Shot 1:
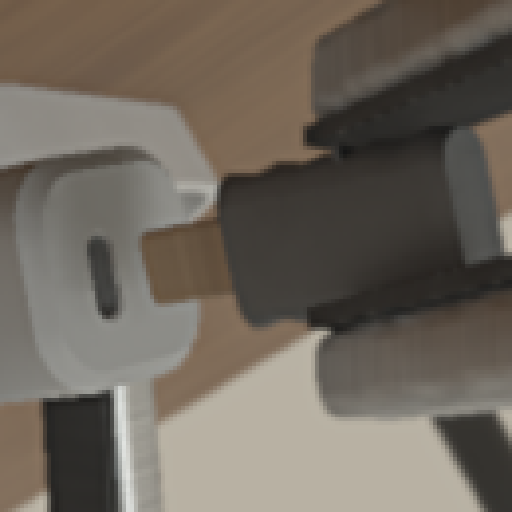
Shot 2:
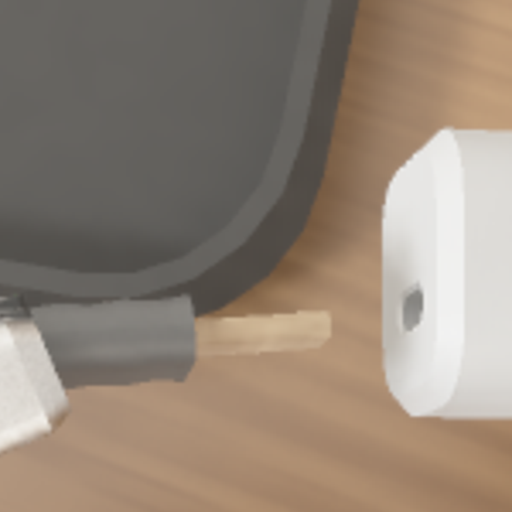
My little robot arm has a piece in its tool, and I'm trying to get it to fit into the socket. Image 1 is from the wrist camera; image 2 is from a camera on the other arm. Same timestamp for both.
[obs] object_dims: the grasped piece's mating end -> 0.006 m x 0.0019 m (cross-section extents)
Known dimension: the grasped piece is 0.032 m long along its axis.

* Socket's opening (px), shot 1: (105, 276)
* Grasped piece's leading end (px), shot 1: (153, 269)
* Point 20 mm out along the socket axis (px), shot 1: (298, 244)
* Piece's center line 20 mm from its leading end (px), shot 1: (343, 233)
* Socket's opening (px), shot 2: (410, 309)
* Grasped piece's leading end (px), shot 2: (323, 329)
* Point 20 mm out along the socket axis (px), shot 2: (149, 302)
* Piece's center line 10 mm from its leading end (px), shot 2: (193, 339)
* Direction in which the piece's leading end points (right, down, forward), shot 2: [0.97, -0.11, 0.21]
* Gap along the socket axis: 0.68 cm
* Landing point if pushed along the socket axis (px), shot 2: (410, 331)
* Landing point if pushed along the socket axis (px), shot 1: (91, 279)
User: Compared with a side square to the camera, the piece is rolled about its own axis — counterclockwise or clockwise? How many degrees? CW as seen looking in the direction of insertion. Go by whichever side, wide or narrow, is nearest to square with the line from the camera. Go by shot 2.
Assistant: 11° counterclockwise
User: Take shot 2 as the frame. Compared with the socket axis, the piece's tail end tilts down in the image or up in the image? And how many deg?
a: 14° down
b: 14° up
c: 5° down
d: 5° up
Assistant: c
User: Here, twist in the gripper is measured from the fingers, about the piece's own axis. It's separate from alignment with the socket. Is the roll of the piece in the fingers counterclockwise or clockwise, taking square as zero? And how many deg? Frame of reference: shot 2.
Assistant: 17° counterclockwise
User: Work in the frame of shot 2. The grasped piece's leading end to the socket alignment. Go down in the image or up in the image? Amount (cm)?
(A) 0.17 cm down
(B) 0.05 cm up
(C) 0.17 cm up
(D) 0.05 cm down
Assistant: C
